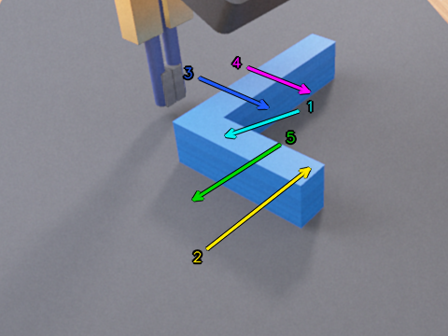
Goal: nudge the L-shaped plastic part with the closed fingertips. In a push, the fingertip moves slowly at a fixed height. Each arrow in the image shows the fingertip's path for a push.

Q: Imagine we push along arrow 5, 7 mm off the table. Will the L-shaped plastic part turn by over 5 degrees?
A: Yes.
